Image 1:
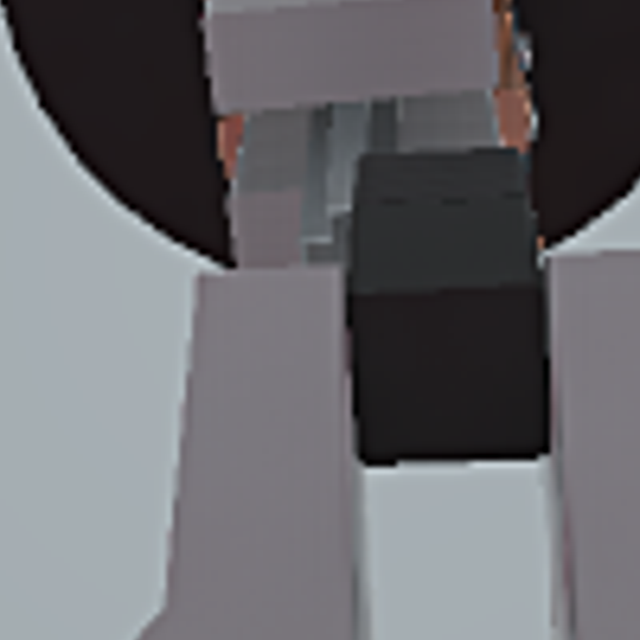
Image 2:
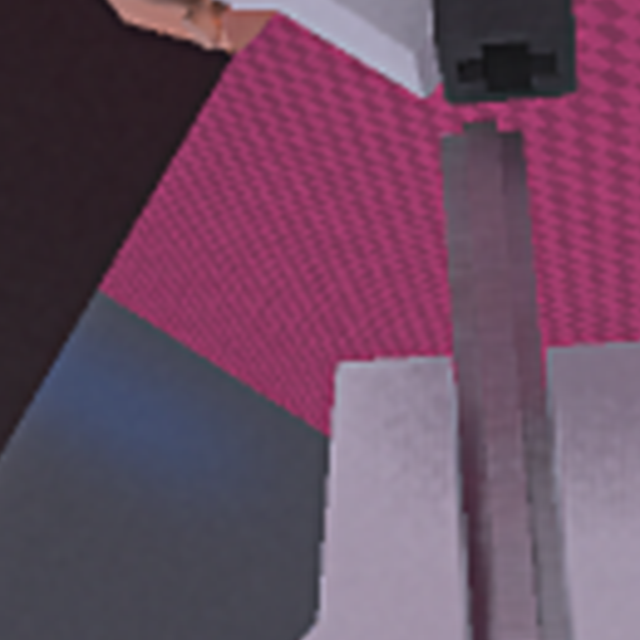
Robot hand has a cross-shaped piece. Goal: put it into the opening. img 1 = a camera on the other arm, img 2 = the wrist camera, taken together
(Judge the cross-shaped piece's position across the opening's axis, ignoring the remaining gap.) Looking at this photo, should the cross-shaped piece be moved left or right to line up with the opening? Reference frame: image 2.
It should be moved right.
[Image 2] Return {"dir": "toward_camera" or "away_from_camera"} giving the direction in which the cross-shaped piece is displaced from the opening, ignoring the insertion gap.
{"dir": "away_from_camera"}
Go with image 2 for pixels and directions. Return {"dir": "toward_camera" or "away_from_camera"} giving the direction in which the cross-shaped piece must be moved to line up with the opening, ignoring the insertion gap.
{"dir": "toward_camera"}
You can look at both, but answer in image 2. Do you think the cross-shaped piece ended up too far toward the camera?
No
